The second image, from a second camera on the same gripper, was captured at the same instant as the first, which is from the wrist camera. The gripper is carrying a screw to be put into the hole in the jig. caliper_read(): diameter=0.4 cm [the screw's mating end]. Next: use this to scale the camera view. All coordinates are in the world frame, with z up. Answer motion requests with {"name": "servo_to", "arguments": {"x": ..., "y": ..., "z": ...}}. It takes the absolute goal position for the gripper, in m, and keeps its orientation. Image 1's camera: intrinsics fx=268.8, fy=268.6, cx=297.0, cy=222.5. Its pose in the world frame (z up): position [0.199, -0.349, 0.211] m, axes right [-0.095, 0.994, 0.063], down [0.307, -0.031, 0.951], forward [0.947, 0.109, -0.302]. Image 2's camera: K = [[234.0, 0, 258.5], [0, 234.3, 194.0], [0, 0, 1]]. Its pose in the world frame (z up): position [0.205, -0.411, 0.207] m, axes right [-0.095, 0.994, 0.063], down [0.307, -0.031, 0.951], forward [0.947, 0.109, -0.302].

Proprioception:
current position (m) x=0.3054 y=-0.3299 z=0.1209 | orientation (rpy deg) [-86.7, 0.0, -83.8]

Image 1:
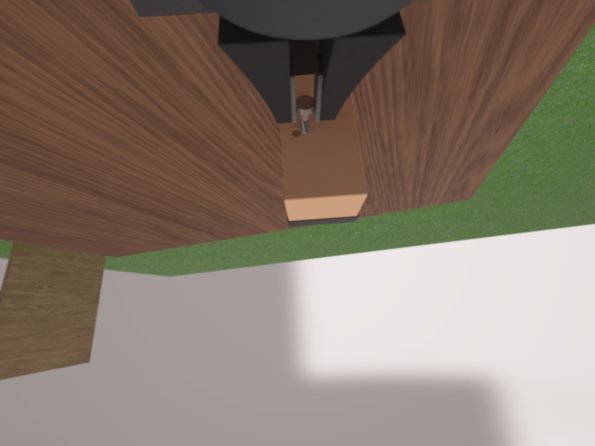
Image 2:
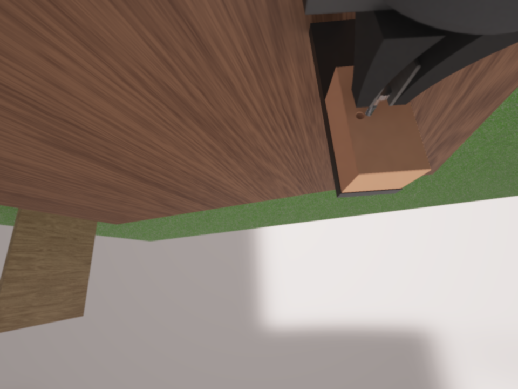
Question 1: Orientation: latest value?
[-86.7, 0.0, -83.8]
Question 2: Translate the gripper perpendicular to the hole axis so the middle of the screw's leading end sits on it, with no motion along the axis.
{"name": "servo_to", "arguments": {"x": 0.3060, "y": -0.3342, "z": 0.1206}}
